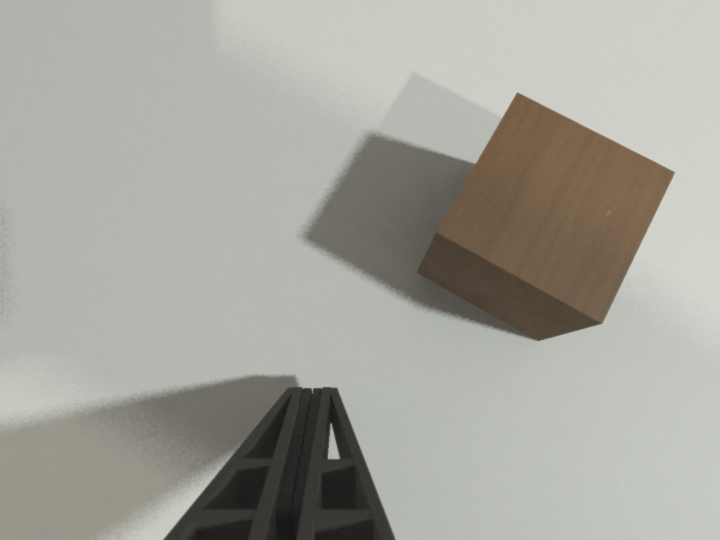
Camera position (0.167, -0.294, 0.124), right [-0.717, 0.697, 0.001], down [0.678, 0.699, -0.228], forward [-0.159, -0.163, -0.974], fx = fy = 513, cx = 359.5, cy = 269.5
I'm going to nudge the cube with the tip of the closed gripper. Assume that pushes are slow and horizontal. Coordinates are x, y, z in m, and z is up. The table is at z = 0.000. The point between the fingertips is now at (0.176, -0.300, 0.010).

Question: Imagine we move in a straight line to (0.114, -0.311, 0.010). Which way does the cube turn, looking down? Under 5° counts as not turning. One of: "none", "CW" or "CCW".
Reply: CW
